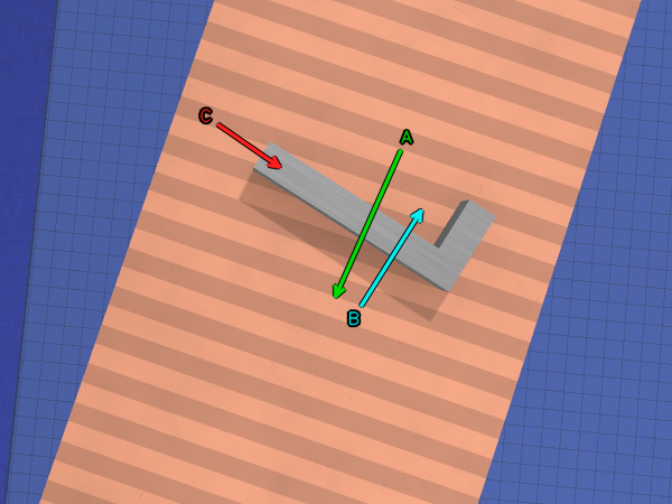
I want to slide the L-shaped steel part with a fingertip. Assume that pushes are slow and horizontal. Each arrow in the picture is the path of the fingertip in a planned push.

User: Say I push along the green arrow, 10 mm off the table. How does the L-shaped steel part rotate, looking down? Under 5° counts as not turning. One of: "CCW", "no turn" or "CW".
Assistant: CCW
